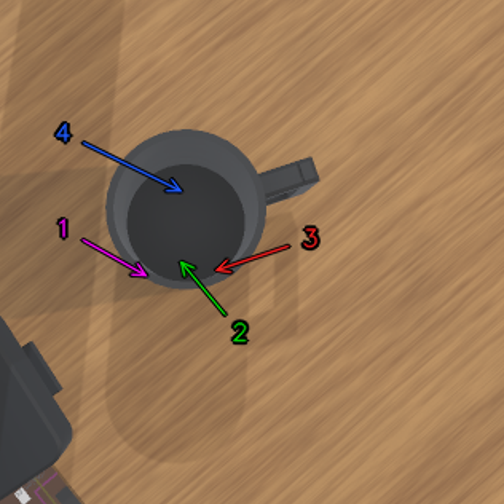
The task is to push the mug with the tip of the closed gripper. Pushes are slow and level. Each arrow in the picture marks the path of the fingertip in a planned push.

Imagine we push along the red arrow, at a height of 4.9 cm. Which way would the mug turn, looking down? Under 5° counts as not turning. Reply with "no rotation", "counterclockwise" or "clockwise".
clockwise

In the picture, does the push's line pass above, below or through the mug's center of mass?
Below it

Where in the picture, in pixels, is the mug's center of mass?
(198, 213)
